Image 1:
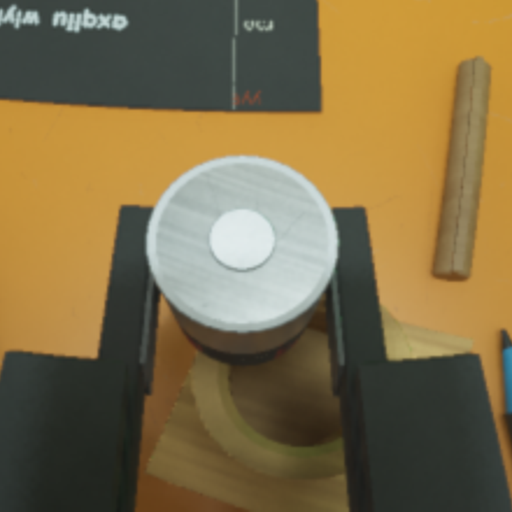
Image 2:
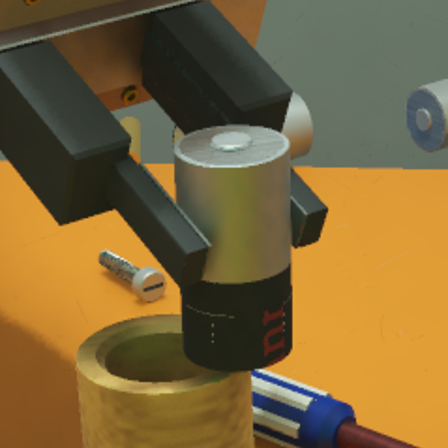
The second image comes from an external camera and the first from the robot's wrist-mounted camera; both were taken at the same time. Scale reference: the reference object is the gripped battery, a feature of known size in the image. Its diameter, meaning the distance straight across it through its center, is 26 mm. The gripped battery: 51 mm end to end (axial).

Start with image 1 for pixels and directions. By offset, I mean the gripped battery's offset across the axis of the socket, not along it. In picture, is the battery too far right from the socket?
No
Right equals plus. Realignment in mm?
11.6 mm
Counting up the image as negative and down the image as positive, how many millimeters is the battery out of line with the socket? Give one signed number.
-15.0 mm
